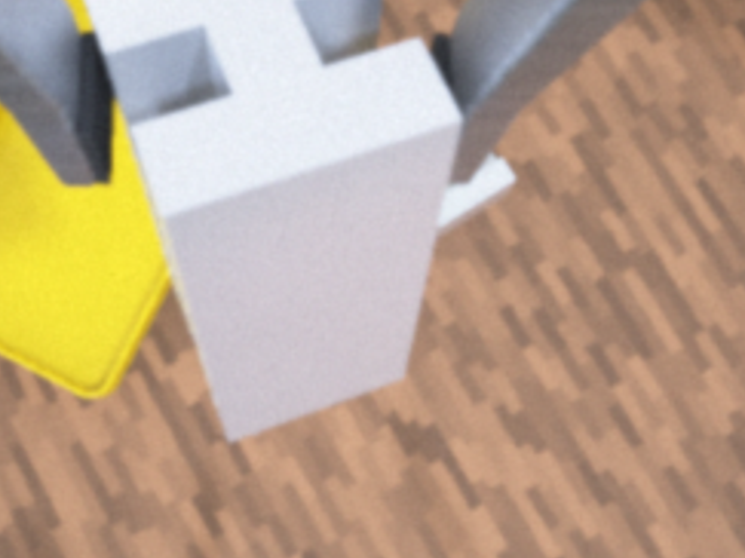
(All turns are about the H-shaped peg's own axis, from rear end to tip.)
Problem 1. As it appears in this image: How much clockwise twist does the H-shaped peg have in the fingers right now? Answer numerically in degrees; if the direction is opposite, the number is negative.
-19
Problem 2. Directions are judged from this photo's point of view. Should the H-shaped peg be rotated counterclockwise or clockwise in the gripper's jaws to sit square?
clockwise
